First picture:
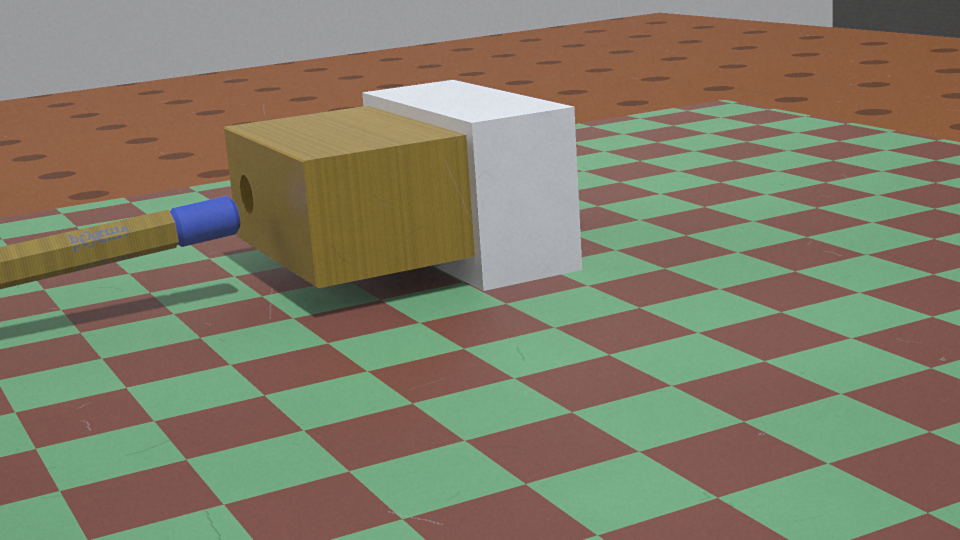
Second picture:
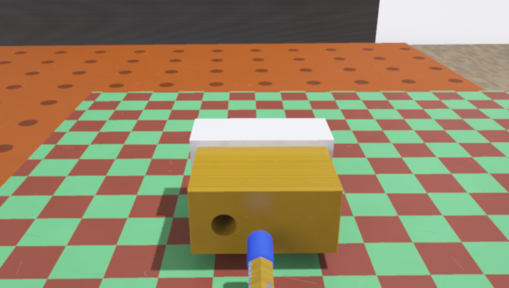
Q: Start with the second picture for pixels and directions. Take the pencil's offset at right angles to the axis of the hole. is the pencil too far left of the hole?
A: no

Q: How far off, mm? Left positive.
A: -12 mm

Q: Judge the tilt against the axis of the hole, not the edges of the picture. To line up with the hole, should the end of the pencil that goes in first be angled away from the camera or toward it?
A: away

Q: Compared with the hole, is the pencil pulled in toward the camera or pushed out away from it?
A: Pushed out

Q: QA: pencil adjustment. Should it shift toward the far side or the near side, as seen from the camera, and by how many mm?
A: Near side, 1 mm
